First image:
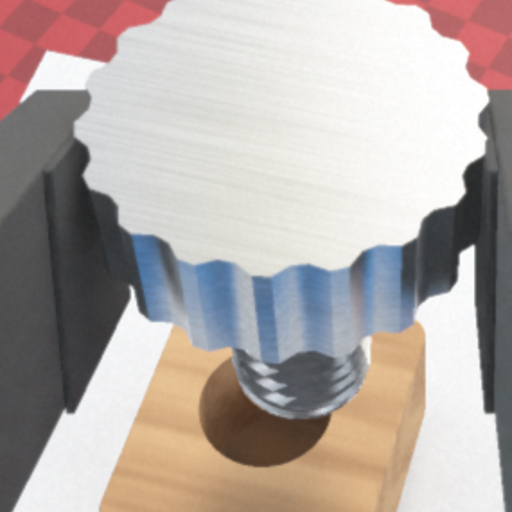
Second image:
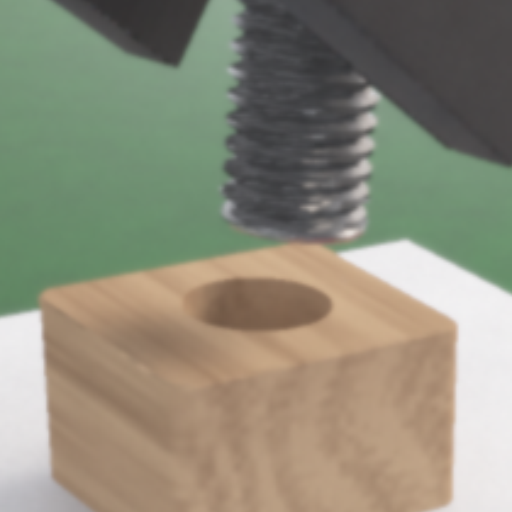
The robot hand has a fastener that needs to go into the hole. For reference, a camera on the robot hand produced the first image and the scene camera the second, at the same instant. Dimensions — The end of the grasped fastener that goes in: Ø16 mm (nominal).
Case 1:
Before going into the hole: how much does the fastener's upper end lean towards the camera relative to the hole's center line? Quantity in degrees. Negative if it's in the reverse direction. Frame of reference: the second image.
-3

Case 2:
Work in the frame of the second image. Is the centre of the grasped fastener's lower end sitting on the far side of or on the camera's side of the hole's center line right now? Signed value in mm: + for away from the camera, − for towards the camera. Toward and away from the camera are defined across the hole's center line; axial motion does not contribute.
-3

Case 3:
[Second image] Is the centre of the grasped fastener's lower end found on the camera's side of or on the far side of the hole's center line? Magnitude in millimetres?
Camera's side, 3 mm

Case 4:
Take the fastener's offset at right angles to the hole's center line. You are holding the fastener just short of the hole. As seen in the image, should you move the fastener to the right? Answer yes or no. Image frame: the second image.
No

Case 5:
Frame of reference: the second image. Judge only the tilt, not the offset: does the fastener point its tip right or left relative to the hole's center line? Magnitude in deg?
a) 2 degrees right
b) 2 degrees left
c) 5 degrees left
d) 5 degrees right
c

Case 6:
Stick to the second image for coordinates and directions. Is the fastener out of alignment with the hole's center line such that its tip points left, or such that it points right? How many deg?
Left, 5 degrees
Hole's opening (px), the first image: [265, 404]
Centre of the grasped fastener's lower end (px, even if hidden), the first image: [302, 364]
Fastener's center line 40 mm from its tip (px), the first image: [285, 131]
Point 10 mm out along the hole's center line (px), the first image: [258, 367]
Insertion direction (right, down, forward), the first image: [0.00, 0.55, 0.83]
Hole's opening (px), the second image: [257, 303]
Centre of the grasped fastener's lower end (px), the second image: [292, 224]
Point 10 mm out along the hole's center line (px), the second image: [256, 217]
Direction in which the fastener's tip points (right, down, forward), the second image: [-0.16, 0.90, 0.41]
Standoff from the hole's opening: 10 mm
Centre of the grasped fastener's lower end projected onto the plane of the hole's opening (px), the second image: [293, 315]
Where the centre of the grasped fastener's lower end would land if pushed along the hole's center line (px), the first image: [308, 403]

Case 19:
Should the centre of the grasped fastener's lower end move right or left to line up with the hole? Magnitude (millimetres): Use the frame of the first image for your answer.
Left, 5 mm
